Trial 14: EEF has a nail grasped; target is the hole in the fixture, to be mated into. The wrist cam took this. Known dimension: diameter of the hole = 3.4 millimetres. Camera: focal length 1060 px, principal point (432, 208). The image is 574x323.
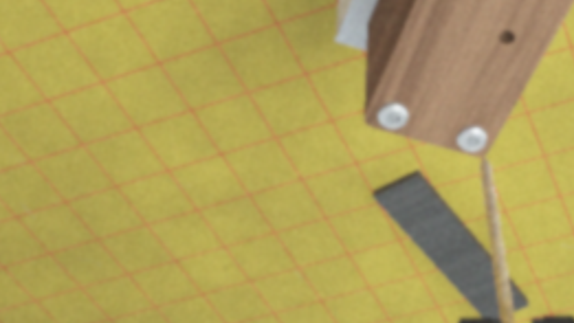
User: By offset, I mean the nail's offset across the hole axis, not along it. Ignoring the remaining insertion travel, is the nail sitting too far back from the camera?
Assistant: Yes.
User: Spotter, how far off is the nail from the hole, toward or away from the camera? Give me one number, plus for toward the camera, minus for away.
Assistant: -2.6 mm
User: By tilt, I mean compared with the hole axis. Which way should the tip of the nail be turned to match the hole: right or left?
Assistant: Right
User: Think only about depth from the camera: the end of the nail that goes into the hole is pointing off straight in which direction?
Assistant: Away from the camera
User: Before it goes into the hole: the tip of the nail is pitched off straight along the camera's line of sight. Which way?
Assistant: Away from the lens
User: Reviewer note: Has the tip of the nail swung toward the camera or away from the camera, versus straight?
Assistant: The tip has swung 6° away from the camera.
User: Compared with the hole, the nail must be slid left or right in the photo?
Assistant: Right
